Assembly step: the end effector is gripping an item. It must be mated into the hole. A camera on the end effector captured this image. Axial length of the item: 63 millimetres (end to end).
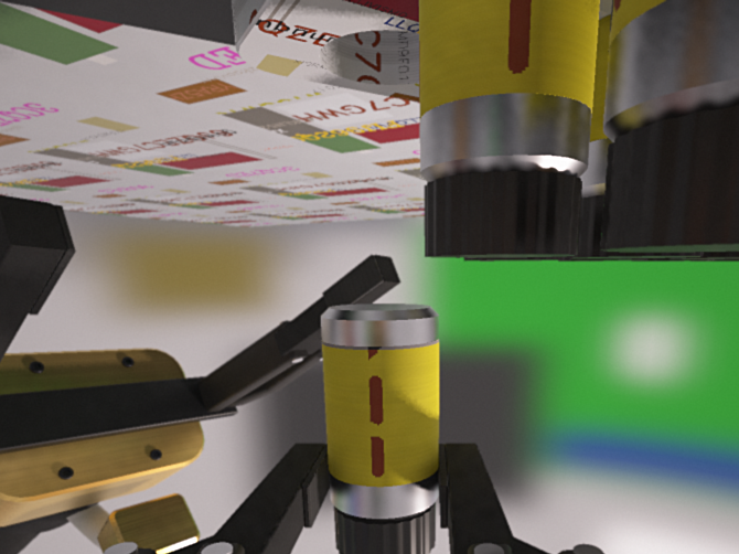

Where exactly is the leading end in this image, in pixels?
(380, 306)
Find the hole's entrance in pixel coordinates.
(388, 61)
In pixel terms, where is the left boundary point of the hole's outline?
(319, 59)
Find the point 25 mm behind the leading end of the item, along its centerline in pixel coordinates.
(382, 406)
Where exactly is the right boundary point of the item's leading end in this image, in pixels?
(430, 306)
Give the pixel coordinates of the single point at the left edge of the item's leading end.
(329, 307)
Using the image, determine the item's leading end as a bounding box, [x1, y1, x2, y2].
[328, 303, 430, 310]
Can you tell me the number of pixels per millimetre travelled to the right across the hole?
4.5
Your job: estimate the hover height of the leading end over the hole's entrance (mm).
53.8 mm
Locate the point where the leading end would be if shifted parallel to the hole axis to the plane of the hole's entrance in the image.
(373, 54)
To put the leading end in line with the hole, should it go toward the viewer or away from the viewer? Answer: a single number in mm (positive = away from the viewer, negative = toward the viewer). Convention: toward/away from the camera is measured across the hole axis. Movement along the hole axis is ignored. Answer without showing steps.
3.5
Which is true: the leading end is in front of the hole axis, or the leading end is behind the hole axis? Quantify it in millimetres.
in front, 3.5 mm
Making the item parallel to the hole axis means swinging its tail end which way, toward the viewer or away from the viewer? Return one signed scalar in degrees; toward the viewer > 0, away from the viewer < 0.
0
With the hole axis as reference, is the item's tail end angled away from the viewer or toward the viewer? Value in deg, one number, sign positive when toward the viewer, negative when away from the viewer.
0
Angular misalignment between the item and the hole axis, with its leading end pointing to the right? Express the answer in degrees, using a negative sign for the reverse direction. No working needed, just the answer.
0
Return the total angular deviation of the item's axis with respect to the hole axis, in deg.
0 deg
